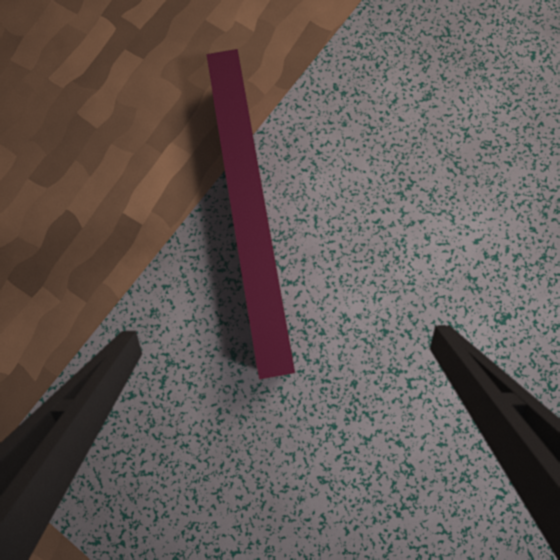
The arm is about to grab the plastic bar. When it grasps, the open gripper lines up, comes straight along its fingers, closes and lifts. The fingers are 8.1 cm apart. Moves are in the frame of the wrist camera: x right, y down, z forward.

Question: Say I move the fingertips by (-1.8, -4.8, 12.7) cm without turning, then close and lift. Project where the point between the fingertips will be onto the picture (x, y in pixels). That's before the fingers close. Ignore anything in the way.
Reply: (254, 232)

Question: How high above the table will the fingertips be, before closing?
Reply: 1.1 cm

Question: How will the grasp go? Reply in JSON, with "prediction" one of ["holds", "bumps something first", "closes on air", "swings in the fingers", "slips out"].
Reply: {"prediction": "holds"}

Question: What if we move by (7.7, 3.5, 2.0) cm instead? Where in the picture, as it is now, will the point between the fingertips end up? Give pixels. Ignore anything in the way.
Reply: (512, 432)

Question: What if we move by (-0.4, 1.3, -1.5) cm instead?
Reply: (268, 409)
